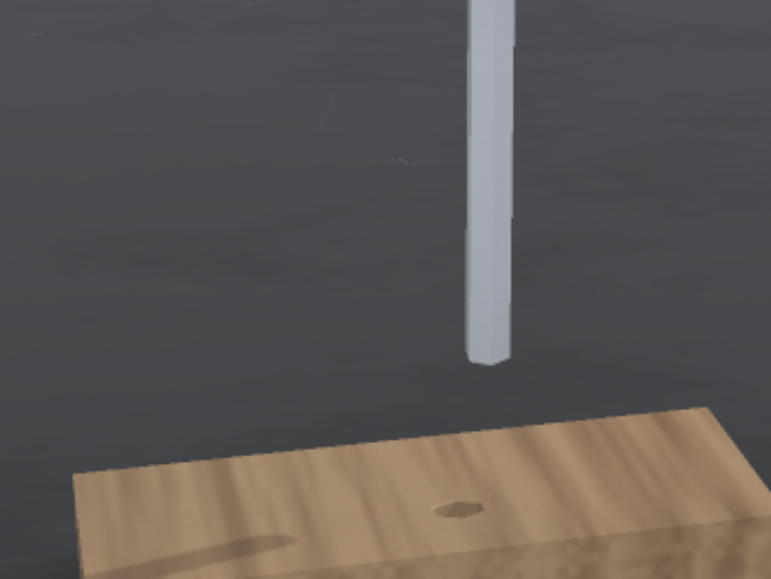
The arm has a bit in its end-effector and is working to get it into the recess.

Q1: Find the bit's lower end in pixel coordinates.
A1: [487, 355]
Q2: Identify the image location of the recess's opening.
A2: [458, 508]
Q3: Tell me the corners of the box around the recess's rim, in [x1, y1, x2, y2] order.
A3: [433, 500, 482, 517]
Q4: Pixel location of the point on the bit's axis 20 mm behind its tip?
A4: [489, 199]
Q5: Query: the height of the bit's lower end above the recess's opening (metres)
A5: 0.0175
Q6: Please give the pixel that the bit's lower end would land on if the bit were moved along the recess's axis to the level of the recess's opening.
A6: [493, 501]
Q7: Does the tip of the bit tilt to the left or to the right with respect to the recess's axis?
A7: Left
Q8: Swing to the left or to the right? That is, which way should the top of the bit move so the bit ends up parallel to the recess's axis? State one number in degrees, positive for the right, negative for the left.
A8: -2
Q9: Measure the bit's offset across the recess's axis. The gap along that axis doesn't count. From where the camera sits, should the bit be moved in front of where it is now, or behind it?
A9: in front
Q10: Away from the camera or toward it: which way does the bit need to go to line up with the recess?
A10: toward
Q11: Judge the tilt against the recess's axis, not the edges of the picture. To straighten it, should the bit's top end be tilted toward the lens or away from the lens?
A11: Away from the lens, 13 degrees.
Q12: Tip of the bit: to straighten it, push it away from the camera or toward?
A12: Toward
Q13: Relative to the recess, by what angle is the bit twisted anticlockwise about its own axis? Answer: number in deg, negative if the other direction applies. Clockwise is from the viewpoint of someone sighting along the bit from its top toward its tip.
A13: 0
